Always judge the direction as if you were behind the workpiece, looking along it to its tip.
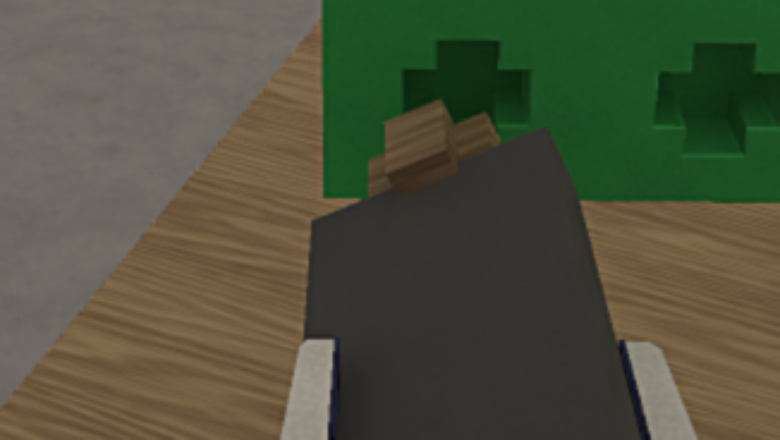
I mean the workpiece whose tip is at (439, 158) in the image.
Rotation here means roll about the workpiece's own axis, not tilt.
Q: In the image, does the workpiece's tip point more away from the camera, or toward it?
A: Away

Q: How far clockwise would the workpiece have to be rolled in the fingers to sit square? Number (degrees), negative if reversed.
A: 25.4

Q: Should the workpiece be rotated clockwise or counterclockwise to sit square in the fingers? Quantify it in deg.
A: Clockwise, 25.4°
